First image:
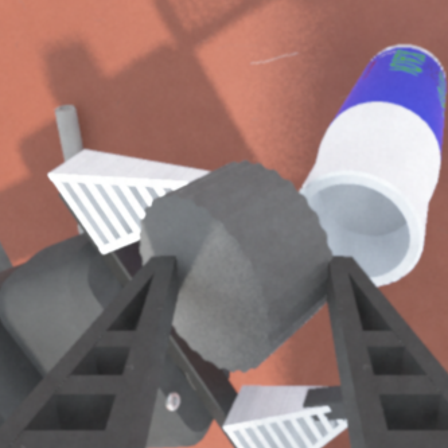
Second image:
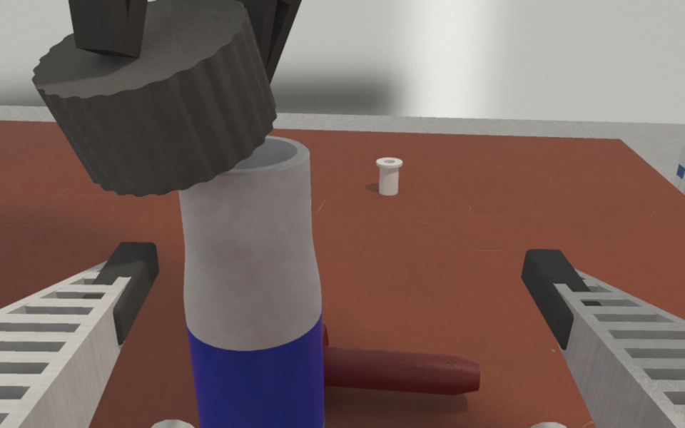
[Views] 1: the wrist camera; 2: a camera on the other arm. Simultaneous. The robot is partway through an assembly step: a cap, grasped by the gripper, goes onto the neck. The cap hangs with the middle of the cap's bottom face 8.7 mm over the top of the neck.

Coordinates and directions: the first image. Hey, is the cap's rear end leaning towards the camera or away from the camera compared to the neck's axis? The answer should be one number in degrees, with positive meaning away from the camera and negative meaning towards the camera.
7

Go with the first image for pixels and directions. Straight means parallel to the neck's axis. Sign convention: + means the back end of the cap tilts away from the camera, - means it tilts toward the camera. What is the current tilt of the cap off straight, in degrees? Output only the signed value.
+7

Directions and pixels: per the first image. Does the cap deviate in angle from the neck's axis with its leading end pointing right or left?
Right

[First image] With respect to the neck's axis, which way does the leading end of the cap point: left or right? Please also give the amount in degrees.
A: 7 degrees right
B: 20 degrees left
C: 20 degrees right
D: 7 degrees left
C

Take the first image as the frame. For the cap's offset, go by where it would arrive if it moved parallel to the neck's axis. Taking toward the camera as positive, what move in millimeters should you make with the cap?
7 mm
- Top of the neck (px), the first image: (353, 232)
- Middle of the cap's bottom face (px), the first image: (263, 240)
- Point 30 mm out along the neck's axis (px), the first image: (322, 326)
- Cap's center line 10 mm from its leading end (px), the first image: (231, 261)
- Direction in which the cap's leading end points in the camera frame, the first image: [0.66, -0.28, 0.70]
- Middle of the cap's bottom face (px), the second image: (182, 133)
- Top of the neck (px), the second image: (243, 152)
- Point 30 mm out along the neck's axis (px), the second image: (232, 10)
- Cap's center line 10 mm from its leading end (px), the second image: (162, 87)
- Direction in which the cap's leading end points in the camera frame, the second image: [0.18, 0.73, 0.66]
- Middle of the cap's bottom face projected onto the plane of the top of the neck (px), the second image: (187, 176)
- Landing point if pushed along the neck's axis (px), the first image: (275, 219)
